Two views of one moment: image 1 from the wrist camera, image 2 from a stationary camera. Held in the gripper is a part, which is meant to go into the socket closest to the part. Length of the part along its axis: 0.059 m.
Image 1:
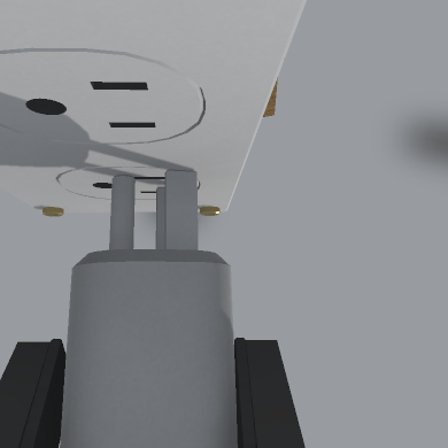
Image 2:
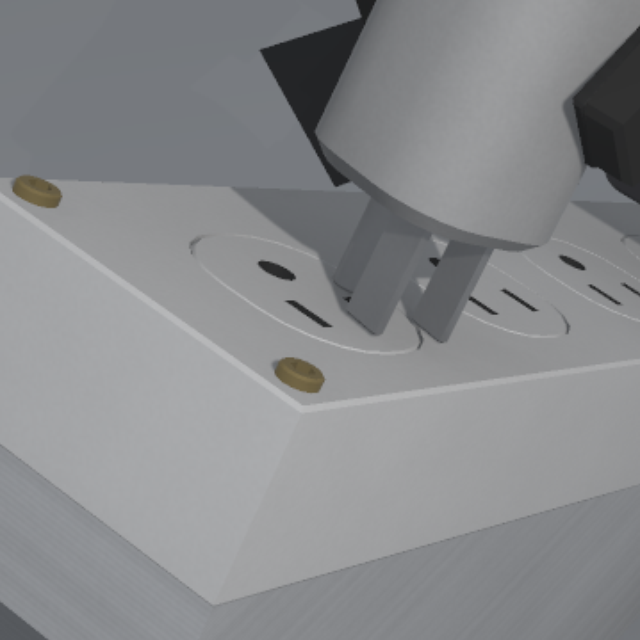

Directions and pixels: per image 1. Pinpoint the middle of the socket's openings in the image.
(130, 185)
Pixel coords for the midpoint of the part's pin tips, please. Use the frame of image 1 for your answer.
(151, 178)
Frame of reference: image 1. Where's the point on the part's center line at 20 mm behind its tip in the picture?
(150, 274)
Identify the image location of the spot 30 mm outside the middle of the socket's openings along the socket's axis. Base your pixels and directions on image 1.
(124, 323)
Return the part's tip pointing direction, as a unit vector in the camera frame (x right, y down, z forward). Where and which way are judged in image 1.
[-0.02, -0.95, 0.31]
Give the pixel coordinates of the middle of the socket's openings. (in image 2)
(309, 292)
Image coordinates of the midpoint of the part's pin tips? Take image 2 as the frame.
(372, 309)
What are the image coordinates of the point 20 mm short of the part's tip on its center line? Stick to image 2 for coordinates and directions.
(436, 180)
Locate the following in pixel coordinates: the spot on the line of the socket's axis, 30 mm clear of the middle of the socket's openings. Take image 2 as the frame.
(399, 91)
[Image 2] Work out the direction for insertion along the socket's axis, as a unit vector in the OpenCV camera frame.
[-0.46, 0.85, 0.27]
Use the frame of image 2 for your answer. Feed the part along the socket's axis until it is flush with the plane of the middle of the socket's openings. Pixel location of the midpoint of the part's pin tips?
(371, 311)
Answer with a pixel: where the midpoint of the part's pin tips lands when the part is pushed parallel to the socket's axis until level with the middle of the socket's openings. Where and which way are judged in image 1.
(151, 176)
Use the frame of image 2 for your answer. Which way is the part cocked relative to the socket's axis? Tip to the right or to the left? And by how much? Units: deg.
1.3 degrees left
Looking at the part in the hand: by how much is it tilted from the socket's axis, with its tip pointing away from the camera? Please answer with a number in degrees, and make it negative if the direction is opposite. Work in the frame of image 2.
-0.8
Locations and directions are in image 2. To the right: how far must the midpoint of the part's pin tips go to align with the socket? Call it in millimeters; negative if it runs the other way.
-8.5
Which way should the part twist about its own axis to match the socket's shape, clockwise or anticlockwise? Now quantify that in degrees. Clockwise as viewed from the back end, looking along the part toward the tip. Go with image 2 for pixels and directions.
12.2 degrees anticlockwise
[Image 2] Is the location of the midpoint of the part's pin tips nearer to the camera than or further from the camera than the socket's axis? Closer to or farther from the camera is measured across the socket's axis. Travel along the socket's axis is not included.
further
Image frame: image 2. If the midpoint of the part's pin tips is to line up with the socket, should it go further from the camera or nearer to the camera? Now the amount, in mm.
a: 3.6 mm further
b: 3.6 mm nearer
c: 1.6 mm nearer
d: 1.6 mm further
b
